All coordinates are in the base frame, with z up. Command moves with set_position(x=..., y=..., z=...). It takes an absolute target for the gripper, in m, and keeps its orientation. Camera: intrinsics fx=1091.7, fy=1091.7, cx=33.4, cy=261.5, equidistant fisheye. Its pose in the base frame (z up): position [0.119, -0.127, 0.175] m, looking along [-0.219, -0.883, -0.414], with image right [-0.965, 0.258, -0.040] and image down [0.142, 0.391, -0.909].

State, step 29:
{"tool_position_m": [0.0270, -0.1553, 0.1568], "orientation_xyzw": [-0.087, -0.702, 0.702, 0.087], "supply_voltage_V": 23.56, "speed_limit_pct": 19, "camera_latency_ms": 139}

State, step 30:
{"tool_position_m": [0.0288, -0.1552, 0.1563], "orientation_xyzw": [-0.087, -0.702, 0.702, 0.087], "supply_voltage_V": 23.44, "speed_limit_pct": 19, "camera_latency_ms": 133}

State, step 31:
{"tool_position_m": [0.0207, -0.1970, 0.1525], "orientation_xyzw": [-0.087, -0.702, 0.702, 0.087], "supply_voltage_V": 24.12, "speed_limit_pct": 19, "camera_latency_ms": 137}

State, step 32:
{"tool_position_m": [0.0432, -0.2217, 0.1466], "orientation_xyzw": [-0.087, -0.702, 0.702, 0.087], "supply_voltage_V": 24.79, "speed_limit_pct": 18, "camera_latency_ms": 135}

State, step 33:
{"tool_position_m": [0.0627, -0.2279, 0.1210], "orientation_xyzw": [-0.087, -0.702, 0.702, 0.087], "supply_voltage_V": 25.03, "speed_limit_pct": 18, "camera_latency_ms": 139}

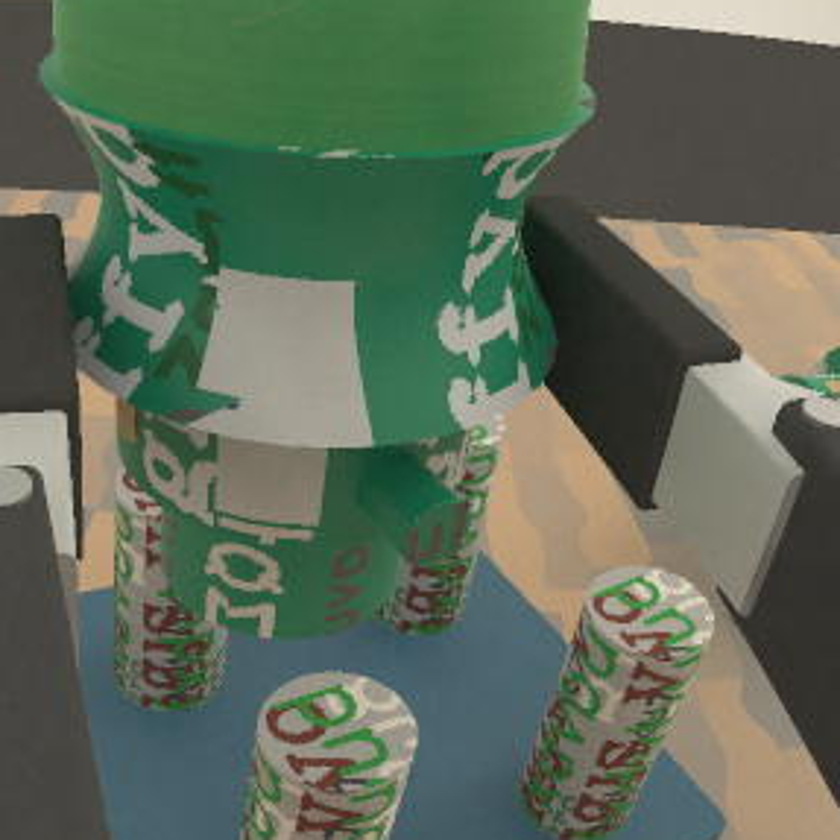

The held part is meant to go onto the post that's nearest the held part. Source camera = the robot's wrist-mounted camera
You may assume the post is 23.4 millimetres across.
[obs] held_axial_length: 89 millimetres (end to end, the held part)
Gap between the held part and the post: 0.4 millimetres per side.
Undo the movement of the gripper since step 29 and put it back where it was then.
set_position(x=0.0270, y=-0.1553, z=0.1568)

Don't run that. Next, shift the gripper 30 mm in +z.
set_position(x=0.0627, y=-0.2279, z=0.1510)

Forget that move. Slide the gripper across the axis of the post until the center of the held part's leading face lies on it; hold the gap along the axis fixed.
set_position(x=0.0541, y=-0.2197, z=0.1210)
